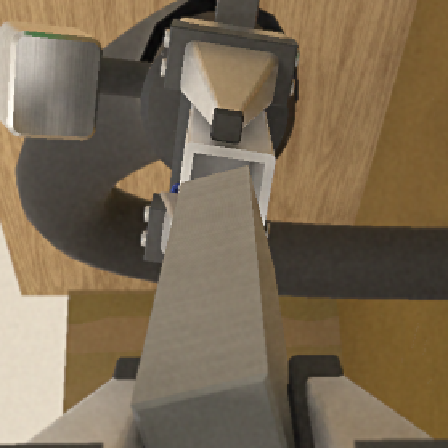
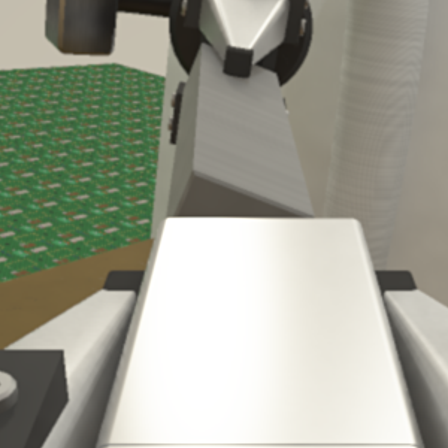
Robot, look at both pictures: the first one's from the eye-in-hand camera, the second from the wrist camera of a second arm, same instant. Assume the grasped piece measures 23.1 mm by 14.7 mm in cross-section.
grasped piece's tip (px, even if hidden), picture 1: (228, 225)
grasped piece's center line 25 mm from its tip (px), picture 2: (235, 181)

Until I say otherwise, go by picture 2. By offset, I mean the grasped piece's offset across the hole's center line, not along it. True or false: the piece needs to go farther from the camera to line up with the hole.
False

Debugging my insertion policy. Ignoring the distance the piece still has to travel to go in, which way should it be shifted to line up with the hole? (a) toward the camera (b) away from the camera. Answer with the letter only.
a

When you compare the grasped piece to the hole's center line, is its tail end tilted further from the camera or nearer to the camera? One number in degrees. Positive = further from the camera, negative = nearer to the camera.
-1

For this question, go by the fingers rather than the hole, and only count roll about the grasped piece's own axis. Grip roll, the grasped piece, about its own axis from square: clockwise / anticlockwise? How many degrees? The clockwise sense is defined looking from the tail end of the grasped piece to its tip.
14° anticlockwise

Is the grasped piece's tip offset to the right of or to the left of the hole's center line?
left

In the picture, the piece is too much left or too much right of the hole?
Too much left
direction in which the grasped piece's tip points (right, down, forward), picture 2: [0.05, 0.43, -0.90]
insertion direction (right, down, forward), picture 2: [0.00, 0.41, -0.91]
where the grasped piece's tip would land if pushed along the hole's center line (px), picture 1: (227, 195)
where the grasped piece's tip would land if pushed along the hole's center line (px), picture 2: (235, 290)
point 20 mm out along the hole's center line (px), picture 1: (221, 235)
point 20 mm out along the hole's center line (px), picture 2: (259, 233)

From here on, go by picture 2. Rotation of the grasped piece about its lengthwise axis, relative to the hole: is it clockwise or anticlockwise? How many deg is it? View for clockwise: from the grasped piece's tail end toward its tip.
23° anticlockwise

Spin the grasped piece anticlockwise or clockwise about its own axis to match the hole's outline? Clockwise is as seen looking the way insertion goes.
clockwise
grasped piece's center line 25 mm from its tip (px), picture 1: (228, 258)
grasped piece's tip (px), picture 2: (238, 230)

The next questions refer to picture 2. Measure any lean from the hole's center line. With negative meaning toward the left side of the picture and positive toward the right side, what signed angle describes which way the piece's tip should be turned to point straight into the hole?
-3°
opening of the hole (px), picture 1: (221, 210)
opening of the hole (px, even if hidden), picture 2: (259, 285)
